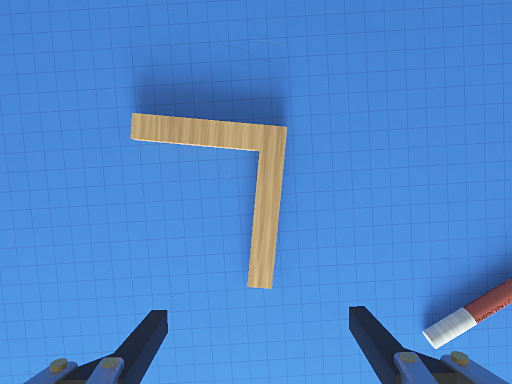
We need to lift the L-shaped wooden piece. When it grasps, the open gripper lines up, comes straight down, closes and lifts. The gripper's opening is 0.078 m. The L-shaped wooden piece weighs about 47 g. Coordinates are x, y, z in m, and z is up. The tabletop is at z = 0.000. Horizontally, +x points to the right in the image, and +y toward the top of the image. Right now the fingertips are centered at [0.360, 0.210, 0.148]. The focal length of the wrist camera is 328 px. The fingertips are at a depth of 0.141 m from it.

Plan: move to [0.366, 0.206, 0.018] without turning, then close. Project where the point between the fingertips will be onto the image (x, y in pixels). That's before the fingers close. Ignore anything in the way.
[264, 253]

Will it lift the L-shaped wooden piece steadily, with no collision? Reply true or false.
false

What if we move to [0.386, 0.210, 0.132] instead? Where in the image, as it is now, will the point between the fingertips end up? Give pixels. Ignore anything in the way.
[313, 304]

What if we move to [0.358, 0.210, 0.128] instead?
[253, 301]
